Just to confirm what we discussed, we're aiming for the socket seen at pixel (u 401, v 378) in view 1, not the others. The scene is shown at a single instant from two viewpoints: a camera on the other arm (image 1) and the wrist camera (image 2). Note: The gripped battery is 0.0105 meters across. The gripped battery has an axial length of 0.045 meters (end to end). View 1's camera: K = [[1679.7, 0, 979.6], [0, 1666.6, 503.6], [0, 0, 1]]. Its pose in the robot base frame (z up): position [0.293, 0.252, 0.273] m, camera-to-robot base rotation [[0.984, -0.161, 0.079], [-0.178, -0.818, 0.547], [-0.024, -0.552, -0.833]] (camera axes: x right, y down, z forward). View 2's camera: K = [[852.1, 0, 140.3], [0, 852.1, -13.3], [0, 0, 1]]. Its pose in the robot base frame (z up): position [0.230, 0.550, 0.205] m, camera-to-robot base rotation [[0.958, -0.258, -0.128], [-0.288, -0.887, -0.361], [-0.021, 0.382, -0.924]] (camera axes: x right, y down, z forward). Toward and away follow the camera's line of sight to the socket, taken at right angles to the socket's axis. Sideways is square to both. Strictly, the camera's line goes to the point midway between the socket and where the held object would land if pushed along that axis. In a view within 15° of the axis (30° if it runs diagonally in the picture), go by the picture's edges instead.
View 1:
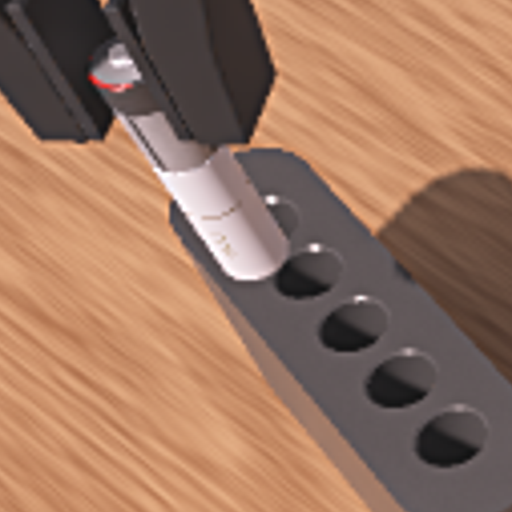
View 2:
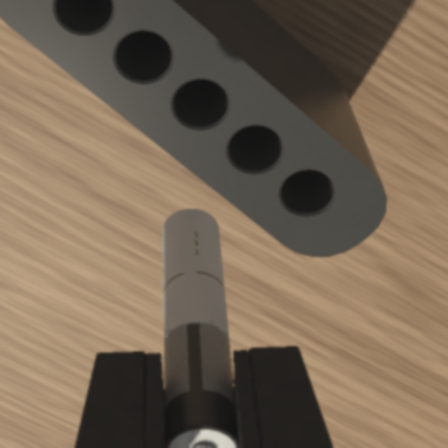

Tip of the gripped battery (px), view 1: [256, 254]
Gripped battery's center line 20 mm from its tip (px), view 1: [201, 173]
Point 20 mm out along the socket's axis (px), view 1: [362, 303]
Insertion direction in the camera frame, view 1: [0.02, 0.55, 0.83]
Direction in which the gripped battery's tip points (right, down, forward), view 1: [0.03, 0.48, 0.88]
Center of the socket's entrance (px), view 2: [255, 149]
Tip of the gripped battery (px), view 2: [190, 228]
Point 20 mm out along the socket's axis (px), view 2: [266, 206]
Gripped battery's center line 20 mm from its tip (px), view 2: [195, 314]
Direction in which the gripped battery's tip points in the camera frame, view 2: [0.02, -0.46, 0.89]
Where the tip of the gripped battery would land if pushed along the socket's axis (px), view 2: [186, 143]
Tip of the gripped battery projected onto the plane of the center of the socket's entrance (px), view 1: [319, 366]

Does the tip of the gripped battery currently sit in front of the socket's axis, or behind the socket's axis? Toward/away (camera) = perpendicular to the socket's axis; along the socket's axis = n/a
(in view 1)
Behind

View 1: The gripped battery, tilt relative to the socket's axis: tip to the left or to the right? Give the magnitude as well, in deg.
3 degrees right

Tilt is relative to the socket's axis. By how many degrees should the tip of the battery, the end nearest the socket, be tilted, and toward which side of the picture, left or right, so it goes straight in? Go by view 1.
3° to the left

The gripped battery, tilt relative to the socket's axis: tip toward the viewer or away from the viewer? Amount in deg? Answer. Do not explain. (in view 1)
4 degrees away

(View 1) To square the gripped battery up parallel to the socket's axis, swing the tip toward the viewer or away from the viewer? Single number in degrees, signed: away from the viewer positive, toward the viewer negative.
-4
